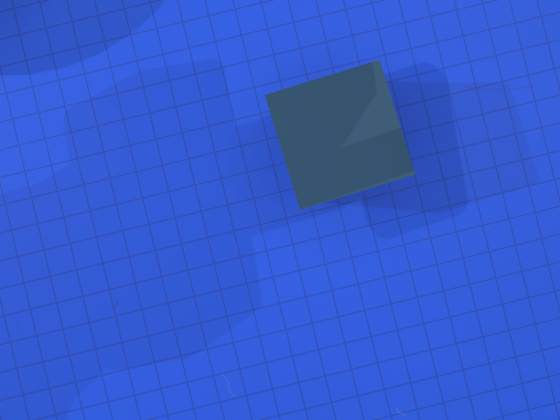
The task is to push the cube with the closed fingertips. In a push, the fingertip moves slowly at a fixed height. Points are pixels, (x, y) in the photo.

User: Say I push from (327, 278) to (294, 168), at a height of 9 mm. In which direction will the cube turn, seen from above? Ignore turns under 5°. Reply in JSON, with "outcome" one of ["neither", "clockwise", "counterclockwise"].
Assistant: {"outcome": "clockwise"}
